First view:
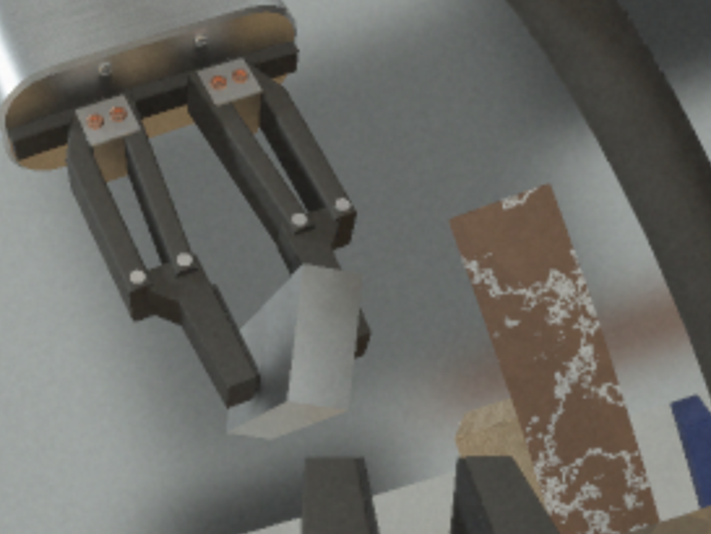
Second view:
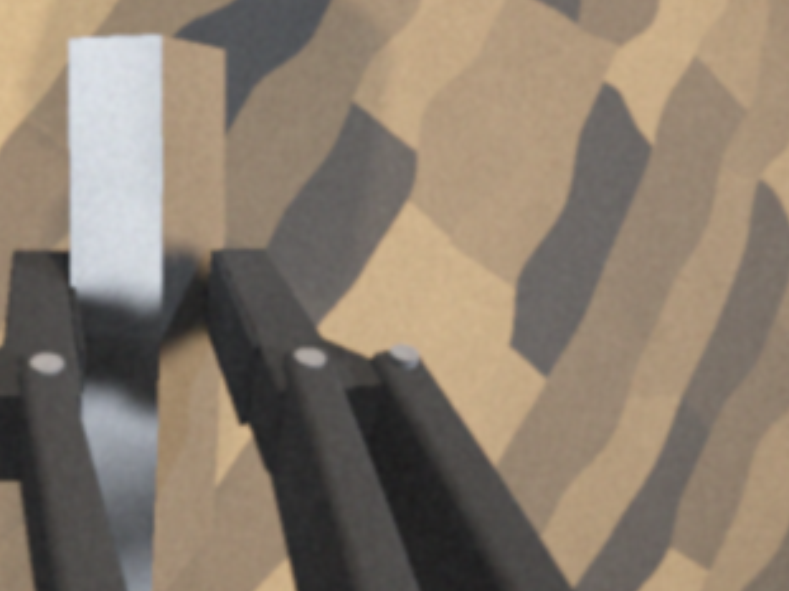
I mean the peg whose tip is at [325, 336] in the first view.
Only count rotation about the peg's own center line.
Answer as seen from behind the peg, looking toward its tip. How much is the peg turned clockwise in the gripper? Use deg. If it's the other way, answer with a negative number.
-29
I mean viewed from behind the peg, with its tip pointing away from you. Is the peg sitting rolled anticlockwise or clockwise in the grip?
anticlockwise
